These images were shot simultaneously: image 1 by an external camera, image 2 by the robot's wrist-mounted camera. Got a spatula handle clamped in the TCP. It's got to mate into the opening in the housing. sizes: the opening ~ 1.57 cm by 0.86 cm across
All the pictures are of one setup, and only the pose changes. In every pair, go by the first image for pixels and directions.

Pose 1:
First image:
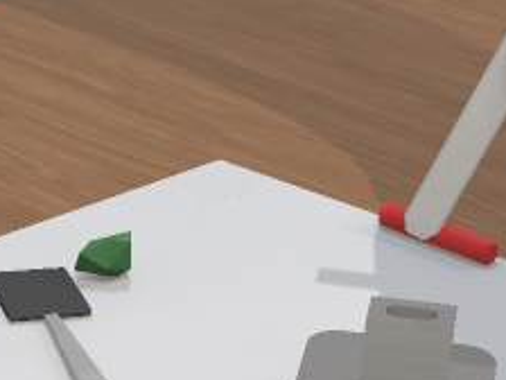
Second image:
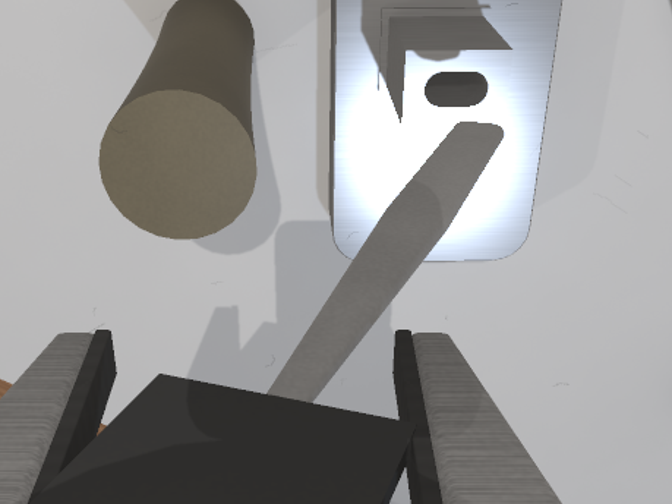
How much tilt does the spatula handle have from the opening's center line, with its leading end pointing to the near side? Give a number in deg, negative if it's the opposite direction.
-5

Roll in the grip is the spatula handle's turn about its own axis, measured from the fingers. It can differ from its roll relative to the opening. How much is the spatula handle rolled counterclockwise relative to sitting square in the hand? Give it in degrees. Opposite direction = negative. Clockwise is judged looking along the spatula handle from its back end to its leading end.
-1

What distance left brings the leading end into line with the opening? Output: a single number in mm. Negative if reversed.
-2

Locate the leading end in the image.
(415, 234)

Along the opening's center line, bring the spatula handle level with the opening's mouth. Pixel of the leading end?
(406, 310)

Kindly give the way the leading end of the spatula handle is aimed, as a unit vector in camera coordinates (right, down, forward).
[-0.39, 0.72, 0.58]

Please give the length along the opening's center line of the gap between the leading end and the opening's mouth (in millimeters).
24 mm

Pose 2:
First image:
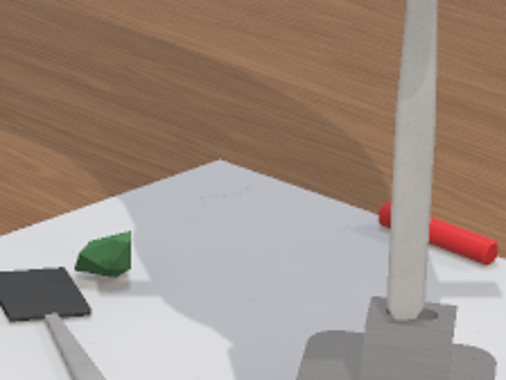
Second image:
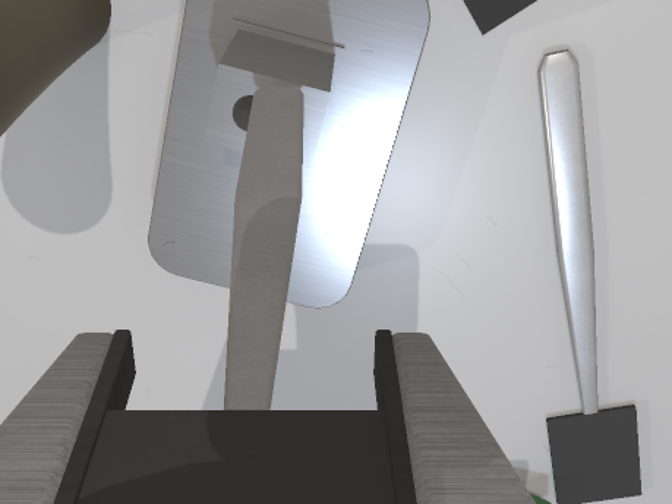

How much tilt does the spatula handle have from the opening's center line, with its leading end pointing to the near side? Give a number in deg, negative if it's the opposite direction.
0

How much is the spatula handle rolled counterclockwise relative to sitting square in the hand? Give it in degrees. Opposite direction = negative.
0

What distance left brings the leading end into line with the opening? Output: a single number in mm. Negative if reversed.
-2

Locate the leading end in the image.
(405, 317)

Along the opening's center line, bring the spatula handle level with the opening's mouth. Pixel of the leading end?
(404, 321)

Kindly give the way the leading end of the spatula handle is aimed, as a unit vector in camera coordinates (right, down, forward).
[0.01, 0.86, 0.50]

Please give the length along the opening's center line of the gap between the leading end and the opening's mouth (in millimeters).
1 mm

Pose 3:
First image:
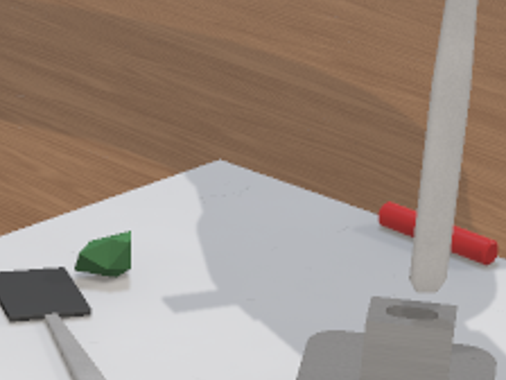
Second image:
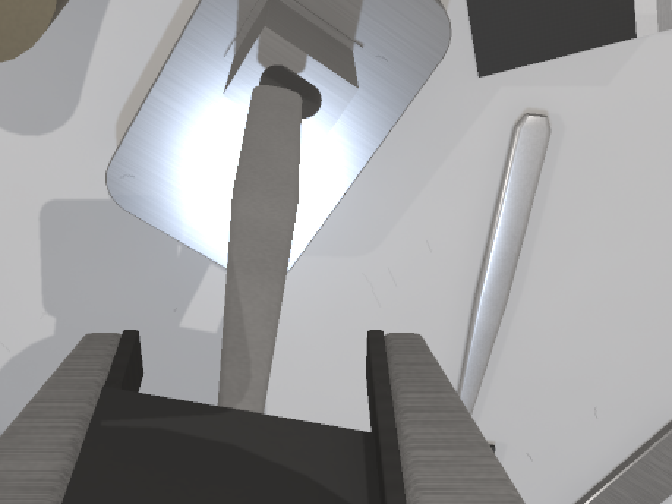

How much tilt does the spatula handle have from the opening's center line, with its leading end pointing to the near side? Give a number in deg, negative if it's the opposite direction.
0

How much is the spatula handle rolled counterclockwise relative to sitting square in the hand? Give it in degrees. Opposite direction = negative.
-12

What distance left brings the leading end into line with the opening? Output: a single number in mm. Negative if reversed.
3

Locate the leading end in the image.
(426, 291)

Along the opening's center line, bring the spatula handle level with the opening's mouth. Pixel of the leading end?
(423, 314)

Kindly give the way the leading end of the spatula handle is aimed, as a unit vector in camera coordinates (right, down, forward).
[-0.04, 0.86, 0.51]

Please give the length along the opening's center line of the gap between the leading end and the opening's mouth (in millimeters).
7 mm

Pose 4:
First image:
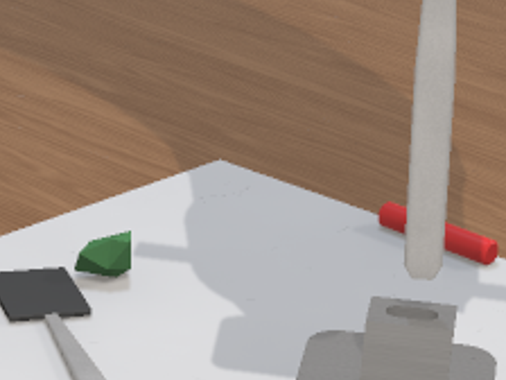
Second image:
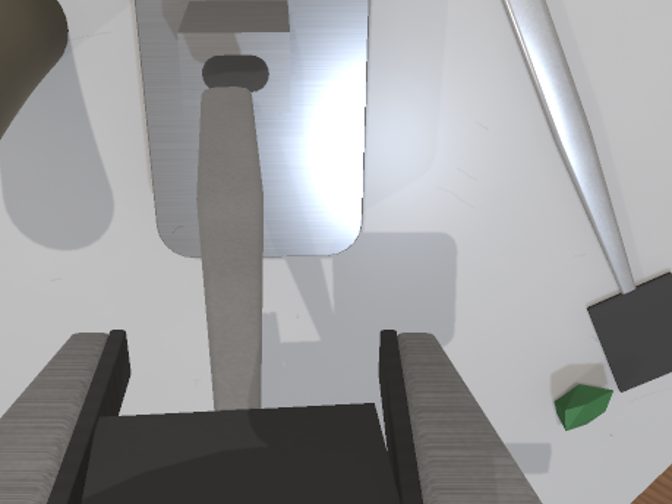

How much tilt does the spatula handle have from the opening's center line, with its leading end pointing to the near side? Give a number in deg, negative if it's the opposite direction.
0

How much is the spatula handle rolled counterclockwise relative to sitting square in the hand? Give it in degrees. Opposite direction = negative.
0

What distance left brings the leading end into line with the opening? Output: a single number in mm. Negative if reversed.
2

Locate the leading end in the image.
(422, 277)

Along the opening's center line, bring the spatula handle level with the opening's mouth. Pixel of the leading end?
(418, 312)

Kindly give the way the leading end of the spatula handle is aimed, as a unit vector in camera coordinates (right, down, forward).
[0.01, 0.86, 0.50]

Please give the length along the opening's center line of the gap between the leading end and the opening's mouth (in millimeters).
11 mm
